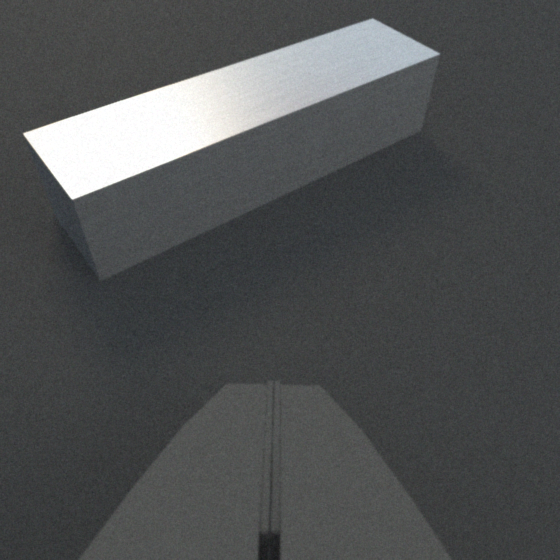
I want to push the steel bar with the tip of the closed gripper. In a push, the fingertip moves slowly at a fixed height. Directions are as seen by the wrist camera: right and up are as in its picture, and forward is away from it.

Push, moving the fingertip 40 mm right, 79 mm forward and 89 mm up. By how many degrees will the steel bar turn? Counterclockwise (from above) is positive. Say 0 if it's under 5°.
13
